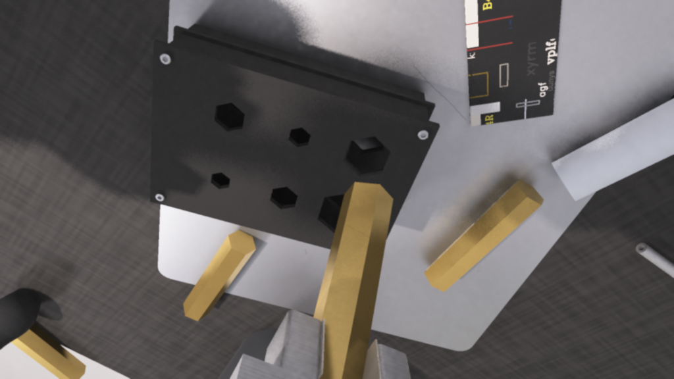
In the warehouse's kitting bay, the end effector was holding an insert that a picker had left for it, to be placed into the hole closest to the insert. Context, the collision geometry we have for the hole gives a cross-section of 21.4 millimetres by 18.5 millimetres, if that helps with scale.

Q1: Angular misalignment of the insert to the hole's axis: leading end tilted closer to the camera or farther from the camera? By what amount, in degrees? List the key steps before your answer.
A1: If it were straight, the insert would be seen about 36° from end-on
It's seen about 55° from end-on
Its rear end leans 55 - 36 = 19° farther from the camera, so its leading end points closer to the camera
=> 19° closer
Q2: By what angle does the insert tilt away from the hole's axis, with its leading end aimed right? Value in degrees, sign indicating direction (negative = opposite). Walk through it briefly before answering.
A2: Leading end at (368, 196)
50 mm back along its center line: (343, 315)
If it were straight, that would be at (363, 292)
The difference has a component of 19.4 px left
At about 3.1 px/mm, that's 19.4 / 3.1 = 6.3 mm
Its rear end leans asin(6.3 / 50) = 7° that way, so its leading end points right
=> 7
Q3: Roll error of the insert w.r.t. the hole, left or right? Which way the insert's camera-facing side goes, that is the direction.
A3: right
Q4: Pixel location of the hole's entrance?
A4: (367, 156)
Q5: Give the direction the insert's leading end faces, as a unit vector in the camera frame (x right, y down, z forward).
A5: [0.21, -0.79, 0.58]
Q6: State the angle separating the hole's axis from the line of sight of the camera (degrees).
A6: 31
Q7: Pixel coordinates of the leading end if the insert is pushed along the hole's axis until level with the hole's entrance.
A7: (370, 156)
